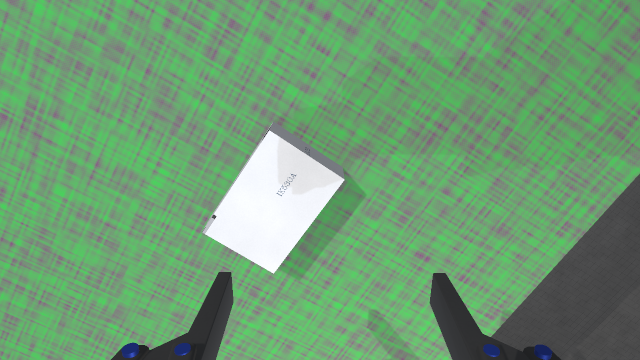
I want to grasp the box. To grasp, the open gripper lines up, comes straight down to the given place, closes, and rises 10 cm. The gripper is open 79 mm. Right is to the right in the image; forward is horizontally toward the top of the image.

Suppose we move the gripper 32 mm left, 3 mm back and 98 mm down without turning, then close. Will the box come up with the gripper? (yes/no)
yes

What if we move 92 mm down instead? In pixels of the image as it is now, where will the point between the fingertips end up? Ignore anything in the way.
(327, 198)

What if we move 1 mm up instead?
(332, 289)
